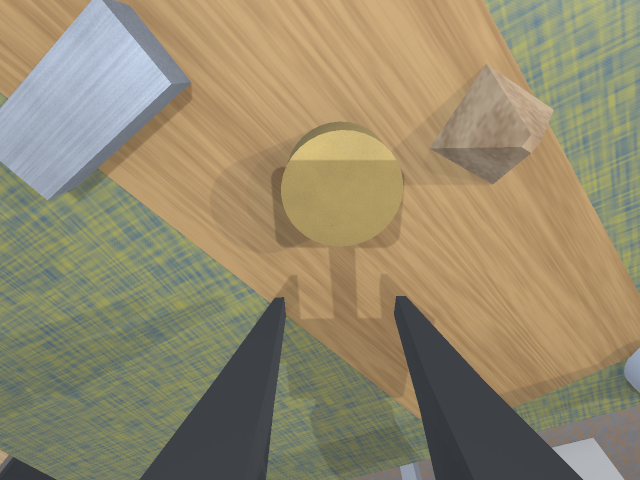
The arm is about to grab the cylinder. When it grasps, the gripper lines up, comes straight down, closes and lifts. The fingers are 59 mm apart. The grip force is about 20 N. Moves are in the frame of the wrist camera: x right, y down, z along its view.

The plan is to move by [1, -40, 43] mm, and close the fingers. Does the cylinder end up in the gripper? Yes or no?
No

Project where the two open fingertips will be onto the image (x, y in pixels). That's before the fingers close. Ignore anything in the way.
[293, 233] and [380, 231]

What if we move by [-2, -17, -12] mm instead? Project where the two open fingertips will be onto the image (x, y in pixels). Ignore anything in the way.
[277, 276] and [395, 275]

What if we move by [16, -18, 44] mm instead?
[316, 265] and [403, 264]
